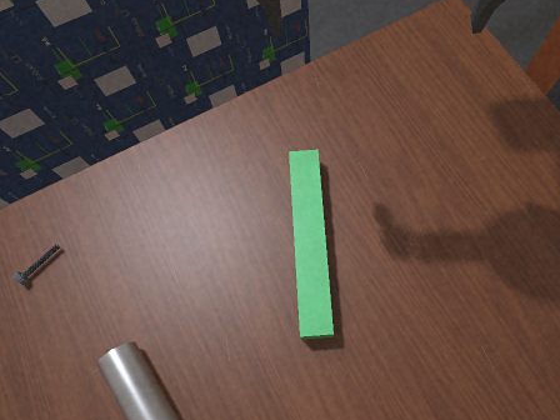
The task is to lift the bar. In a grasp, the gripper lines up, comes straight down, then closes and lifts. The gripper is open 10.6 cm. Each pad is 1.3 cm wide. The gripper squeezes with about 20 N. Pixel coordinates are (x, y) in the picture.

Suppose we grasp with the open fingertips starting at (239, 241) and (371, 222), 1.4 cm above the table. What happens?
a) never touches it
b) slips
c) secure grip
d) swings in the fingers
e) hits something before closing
c
